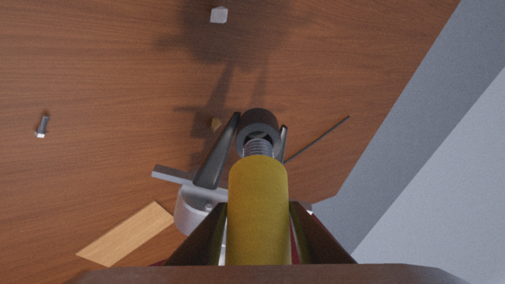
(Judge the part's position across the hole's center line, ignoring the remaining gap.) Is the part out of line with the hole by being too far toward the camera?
Yes

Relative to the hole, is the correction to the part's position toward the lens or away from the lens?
Away from the lens

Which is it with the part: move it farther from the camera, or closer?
Move it farther from the camera, 6.8 mm.

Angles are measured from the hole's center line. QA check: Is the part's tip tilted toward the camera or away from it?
The tip is tilted 8° toward the camera.

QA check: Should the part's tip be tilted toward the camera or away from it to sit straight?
The tip should be tilted 8° away from the camera.
